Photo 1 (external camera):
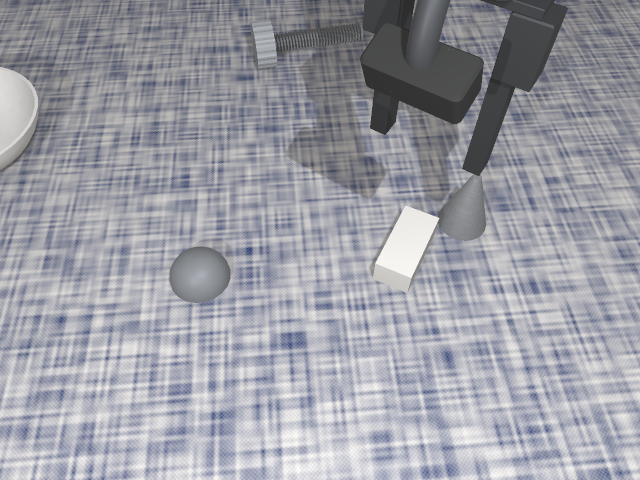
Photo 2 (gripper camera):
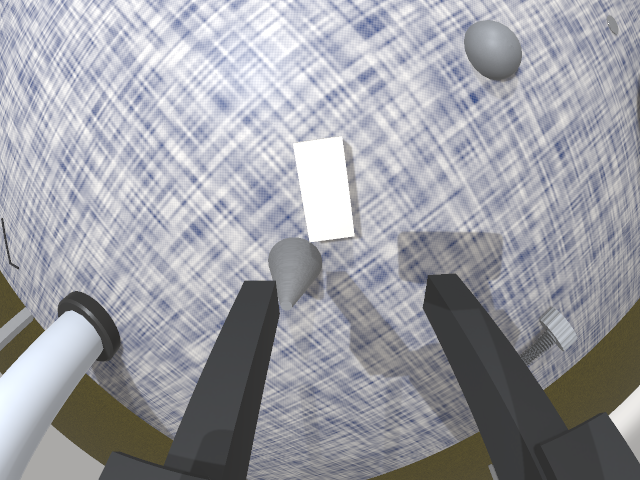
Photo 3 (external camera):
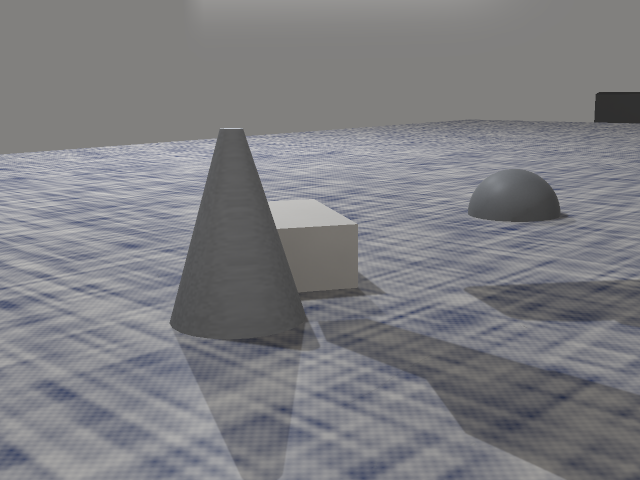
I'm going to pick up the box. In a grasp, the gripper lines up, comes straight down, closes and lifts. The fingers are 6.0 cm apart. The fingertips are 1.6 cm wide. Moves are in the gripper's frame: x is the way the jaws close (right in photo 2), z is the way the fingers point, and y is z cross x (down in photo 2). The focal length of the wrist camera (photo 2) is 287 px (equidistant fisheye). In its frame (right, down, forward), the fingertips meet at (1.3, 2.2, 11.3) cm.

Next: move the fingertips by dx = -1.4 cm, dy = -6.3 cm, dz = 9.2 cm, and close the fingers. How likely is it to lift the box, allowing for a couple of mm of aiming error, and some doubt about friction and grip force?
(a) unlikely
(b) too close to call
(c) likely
b

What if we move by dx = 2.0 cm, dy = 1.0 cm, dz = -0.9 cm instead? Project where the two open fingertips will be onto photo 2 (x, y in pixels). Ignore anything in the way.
(327, 327) and (468, 317)

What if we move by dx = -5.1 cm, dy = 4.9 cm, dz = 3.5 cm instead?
(214, 330) and (310, 332)

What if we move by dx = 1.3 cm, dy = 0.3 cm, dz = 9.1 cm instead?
(316, 228) and (400, 226)
